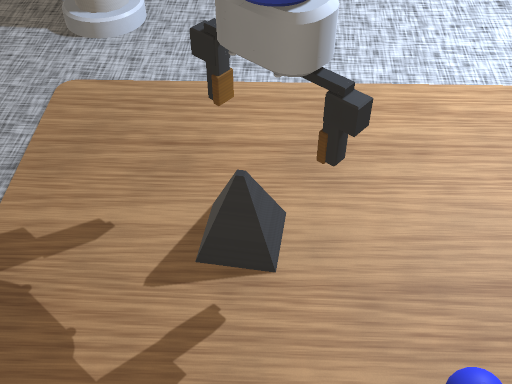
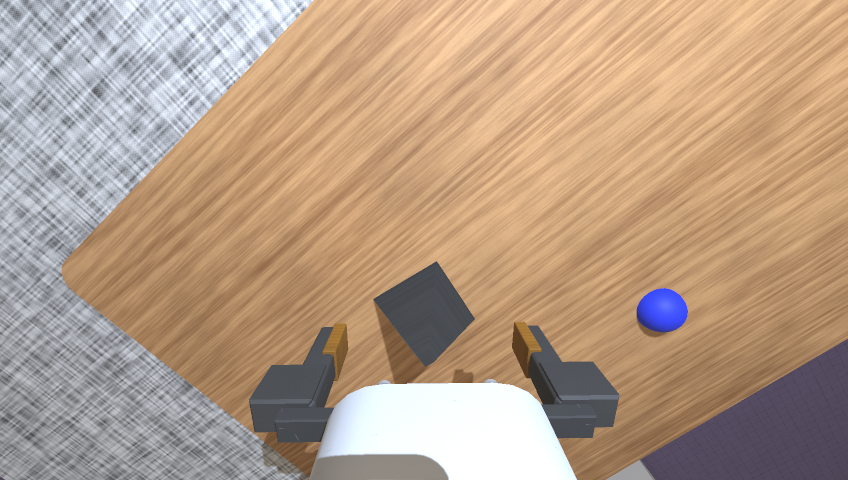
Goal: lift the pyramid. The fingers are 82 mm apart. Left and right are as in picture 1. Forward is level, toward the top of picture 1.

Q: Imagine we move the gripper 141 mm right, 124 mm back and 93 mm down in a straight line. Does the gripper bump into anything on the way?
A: Yes
